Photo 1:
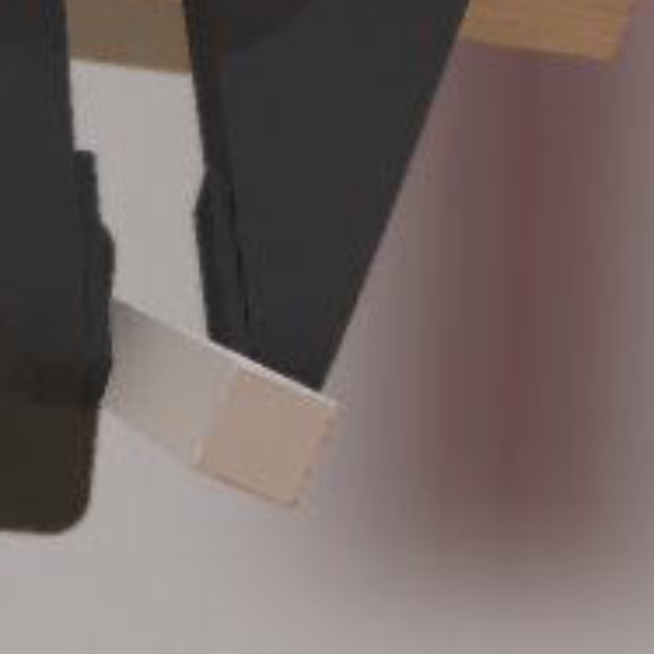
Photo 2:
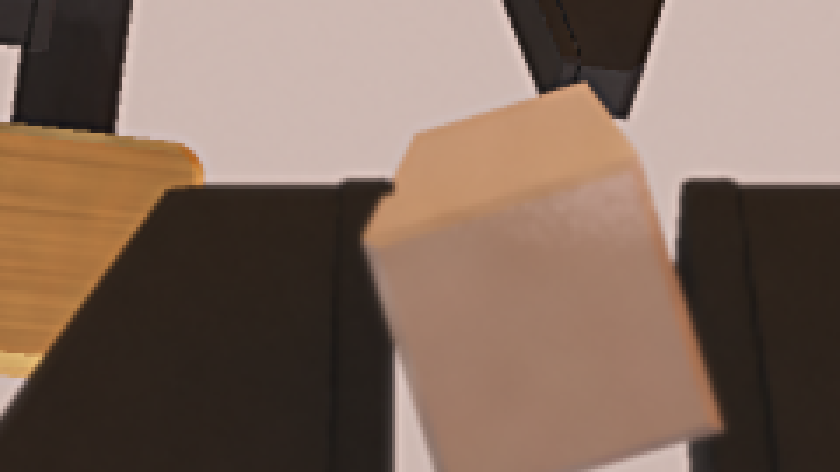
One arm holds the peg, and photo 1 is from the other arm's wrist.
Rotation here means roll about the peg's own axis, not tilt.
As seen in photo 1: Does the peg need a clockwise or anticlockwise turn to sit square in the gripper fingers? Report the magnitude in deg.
17 degrees anticlockwise

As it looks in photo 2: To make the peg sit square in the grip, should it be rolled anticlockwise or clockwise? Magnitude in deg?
17 degrees clockwise

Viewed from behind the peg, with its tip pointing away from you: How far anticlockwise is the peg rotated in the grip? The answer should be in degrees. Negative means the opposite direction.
17
